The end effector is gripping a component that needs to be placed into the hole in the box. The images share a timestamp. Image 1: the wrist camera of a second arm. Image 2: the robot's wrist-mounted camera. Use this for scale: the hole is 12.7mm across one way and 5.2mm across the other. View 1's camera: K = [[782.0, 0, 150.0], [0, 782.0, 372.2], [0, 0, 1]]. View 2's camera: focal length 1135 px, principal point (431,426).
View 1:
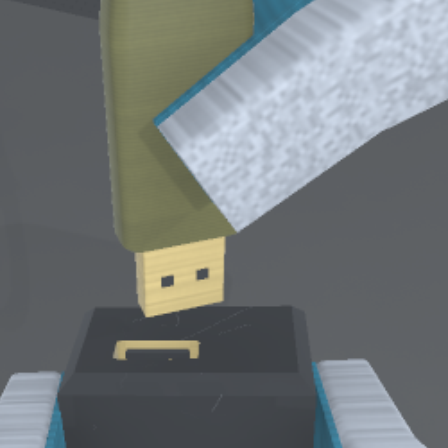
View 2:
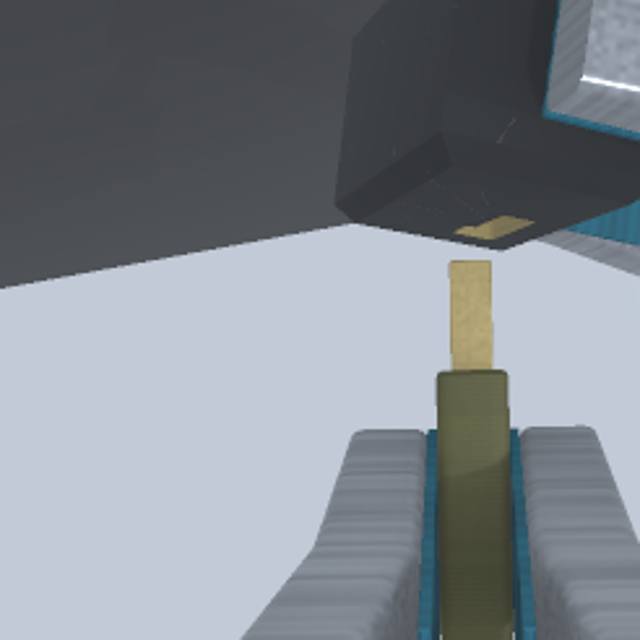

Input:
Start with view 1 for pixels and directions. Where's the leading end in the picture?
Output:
(180,302)
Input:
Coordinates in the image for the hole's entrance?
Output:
(156,349)
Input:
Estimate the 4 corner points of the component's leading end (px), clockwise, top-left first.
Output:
(137,302), (212,286), (223,302), (146,318)
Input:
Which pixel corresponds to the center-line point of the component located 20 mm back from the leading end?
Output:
(178,177)
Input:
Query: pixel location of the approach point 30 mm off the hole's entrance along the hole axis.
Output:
(142,151)
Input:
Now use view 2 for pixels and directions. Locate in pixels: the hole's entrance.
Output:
(492,227)
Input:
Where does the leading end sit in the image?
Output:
(470,269)
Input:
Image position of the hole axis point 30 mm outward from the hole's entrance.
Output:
(464,484)
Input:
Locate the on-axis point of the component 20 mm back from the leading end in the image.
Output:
(473,448)
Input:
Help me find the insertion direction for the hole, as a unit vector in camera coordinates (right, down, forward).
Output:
[0.11, -0.99, 0.04]
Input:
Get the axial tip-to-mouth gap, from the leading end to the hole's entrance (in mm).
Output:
6
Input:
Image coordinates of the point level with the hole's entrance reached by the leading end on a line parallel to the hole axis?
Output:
(476,216)
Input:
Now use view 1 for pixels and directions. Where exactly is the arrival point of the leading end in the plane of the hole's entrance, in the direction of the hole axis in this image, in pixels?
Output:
(182,337)
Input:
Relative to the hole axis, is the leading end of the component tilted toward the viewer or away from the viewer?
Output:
away
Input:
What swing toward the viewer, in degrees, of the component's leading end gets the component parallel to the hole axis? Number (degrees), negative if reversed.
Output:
+7
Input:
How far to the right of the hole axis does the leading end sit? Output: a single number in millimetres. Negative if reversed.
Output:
+4
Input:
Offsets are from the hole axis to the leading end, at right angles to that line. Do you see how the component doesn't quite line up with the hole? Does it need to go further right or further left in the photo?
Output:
It needs to go further left.
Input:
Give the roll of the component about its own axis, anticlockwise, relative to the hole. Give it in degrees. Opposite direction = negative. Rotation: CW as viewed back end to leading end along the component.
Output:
+23
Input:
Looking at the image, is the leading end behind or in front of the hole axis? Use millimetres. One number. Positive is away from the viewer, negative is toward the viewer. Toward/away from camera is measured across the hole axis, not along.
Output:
+3
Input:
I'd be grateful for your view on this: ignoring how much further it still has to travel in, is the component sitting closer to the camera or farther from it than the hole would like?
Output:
farther
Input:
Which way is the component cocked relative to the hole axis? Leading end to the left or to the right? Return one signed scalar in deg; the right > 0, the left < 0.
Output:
-1
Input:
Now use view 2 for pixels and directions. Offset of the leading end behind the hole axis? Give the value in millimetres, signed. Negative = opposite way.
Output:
-5
